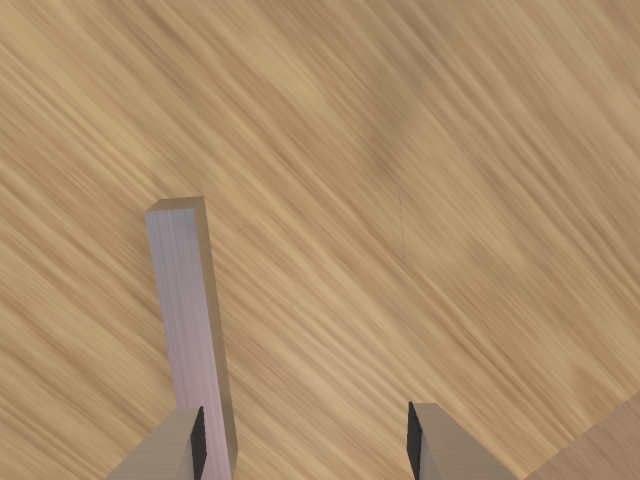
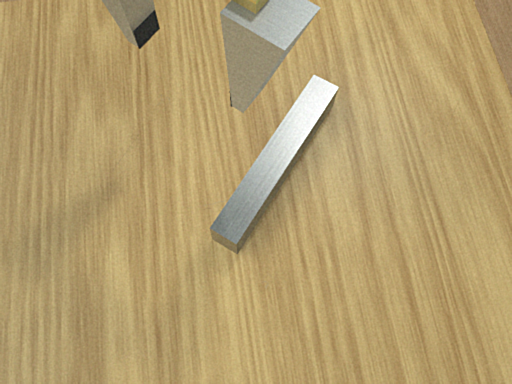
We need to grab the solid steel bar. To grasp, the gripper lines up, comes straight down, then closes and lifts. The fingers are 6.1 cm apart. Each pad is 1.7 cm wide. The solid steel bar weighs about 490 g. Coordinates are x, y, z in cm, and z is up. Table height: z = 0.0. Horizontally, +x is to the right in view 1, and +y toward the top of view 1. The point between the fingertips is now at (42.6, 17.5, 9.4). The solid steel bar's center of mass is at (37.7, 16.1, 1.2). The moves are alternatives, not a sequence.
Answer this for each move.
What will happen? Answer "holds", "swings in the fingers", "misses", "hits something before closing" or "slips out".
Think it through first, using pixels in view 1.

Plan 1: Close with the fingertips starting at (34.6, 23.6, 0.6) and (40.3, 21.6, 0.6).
Open fingertips: (114, 179) and (252, 226)
Their height above the table: 0.6 cm
Way in: clear.
The fingers overlap it by 1.8 cm from their tips.
Width at the pads: 2.3 cm
Once gripped, the pads press on it about 10° from head-on.
Weight: about 490 g
Center of mass: (197, 345), 6.3 cm horizontally from the middle of where it's gripped
That's more twist than the pads can resist.
Answer: swings in the fingers

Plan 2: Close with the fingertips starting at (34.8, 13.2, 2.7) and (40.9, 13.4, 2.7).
Open fingertips: (129, 421) and (268, 415)
Their height above the table: 2.7 cm
Way in: clear.
Between the pads: nothing. They close 0.3 cm short of it.
Answer: misses

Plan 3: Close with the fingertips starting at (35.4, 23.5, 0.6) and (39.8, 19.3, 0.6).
Open fingertips: (134, 181) and (242, 274)
Their height above the table: 0.6 cm
Way in: clear.
The fingers overlap it by 1.8 cm from their tips.
Width at the pads: 3.6 cm
Once gripped, the pads press on it about 15° from head-on.
Weight: about 490 g
Center of mass: (197, 345), 5.4 cm horizontally from the middle of where it's gripped
That's more twist than the pads can resist.
Answer: swings in the fingers

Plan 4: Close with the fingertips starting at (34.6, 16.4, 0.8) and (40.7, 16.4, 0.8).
Open fingertips: (130, 337) and (264, 335)
Their height above the table: 0.8 cm
Way in: clear.
The fingers overlap it by 1.6 cm from their tips.
Width at the pads: 2.0 cm
Once gripped, the pads press on it head-on.
Weight: about 490 g
Center of mass: (197, 345), 0.3 cm horizontally from the middle of where it's gripped
The pads can hold that.
Answer: holds

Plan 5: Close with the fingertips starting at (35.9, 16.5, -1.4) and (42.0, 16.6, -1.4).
Open fingertips: (171, 313) and (294, 311)
Their height above the table: -1.4 cm
Way in: a finger hits the table at (293, 307).
Answer: hits something before closing
